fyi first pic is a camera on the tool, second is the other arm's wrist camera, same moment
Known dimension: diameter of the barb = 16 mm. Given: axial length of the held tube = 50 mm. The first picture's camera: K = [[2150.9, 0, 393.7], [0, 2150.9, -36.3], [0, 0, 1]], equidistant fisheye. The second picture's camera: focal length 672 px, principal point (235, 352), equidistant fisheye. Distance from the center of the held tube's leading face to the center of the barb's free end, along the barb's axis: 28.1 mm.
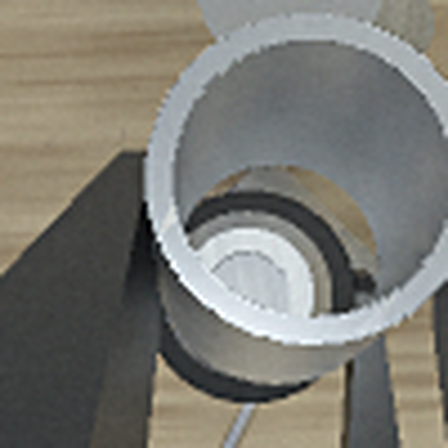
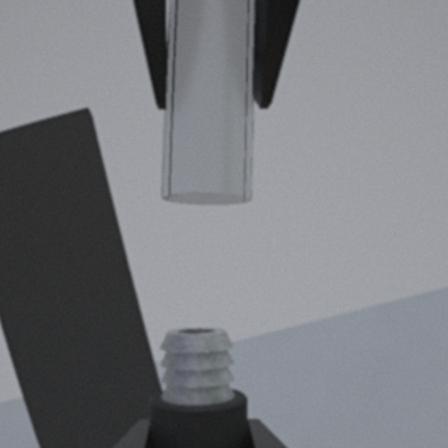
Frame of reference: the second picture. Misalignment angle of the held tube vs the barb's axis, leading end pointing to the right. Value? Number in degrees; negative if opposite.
-2
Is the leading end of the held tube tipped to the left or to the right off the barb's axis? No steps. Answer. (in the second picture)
left
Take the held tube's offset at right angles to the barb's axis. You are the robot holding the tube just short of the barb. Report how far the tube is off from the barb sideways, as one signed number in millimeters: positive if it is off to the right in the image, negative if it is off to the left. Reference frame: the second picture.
+2.8 mm
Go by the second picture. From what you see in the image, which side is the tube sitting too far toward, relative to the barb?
The right
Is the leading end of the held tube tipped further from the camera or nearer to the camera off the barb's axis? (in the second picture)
nearer
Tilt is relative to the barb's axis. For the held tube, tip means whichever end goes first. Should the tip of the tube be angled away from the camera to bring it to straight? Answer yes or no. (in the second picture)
yes
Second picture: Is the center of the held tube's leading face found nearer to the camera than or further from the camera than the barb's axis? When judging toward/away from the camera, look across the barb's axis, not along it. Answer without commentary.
further
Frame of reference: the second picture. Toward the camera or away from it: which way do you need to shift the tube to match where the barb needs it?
Toward
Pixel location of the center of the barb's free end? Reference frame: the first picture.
(247, 294)
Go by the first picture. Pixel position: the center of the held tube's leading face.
(277, 264)
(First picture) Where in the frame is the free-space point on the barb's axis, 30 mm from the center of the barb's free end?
(241, 286)
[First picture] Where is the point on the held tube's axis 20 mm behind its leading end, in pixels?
(288, 235)
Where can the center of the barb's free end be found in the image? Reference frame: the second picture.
(196, 331)
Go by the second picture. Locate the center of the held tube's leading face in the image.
(206, 199)
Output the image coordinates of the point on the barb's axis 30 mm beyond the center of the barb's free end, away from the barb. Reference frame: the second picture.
(193, 190)
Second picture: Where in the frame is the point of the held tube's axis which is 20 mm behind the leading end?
(209, 109)
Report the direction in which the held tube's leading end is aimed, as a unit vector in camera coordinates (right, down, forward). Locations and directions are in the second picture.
[-0.02, 1.00, 0.10]
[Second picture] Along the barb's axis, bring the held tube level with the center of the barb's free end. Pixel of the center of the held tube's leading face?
(209, 329)
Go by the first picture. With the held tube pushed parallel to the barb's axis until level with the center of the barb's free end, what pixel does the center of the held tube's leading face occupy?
(278, 274)
